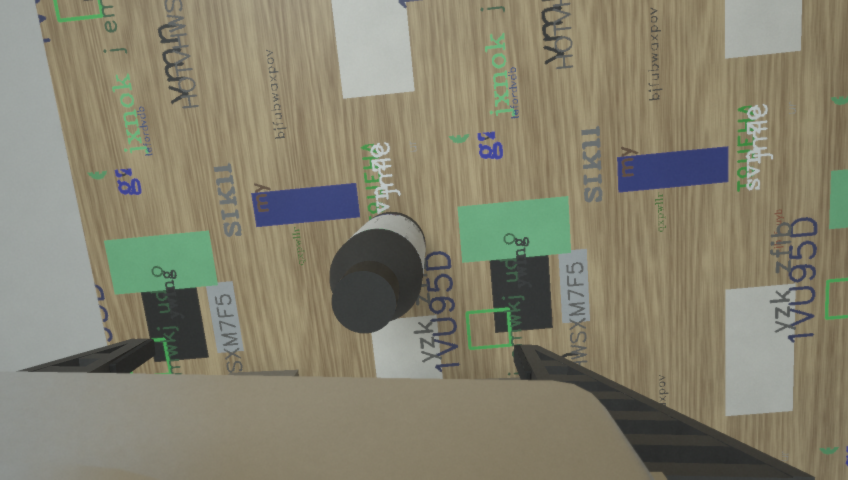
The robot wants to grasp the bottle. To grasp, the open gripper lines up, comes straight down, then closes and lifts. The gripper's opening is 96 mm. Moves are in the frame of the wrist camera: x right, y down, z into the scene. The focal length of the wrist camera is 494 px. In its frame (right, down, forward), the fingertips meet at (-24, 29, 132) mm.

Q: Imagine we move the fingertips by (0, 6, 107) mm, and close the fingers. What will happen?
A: It slips out as the fingers close.
